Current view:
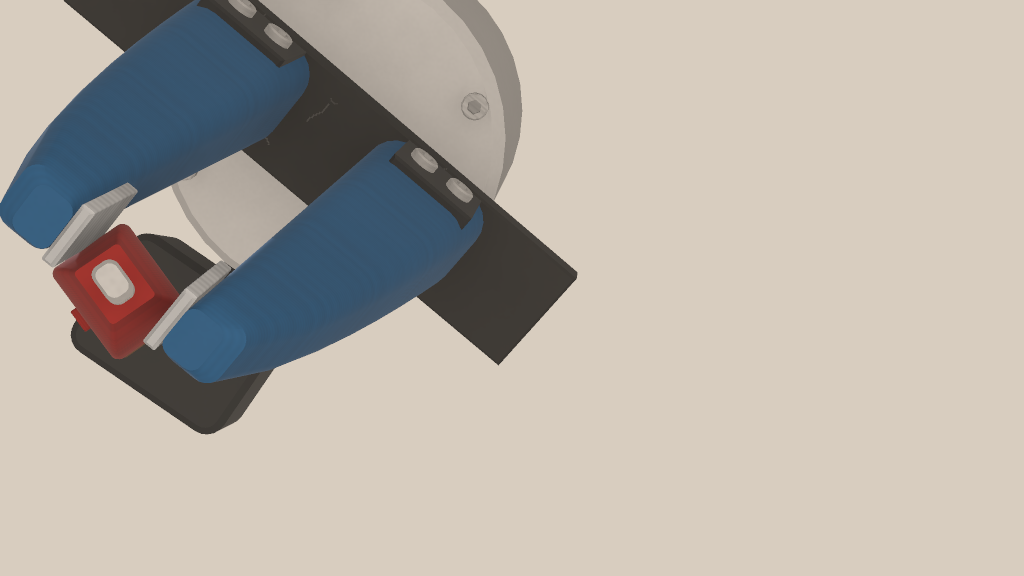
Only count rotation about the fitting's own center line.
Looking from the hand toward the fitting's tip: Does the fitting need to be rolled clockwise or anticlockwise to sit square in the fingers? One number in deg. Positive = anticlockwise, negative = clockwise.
-14

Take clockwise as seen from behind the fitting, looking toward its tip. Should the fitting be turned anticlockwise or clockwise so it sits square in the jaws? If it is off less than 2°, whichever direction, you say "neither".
Clockwise

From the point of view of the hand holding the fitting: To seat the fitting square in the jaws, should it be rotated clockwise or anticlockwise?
Clockwise
